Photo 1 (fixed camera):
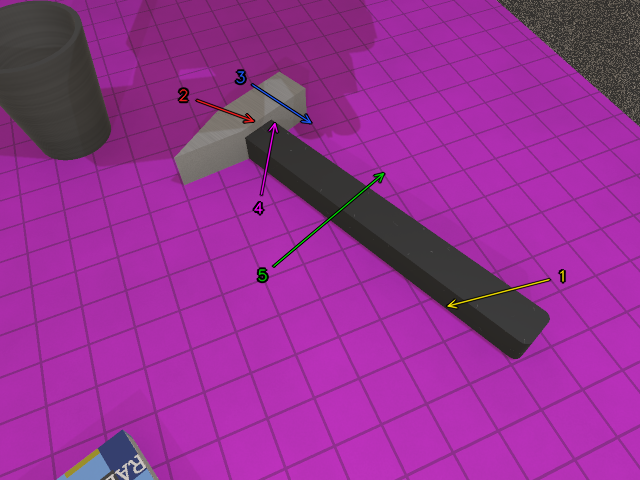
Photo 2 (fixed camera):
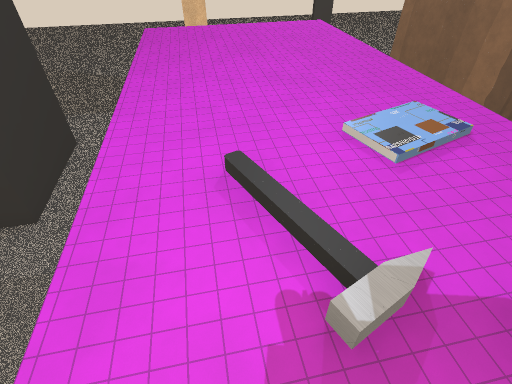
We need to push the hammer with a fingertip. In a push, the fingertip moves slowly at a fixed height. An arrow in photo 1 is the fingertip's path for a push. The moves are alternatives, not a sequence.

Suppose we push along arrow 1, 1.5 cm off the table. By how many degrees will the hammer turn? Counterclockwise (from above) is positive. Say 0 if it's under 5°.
-14

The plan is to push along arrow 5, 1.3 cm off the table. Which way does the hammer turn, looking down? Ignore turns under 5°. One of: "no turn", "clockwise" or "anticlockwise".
anticlockwise

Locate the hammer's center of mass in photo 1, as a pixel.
(264, 134)

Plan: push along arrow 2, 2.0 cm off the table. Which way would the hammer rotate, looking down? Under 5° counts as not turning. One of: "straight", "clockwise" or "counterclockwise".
straight
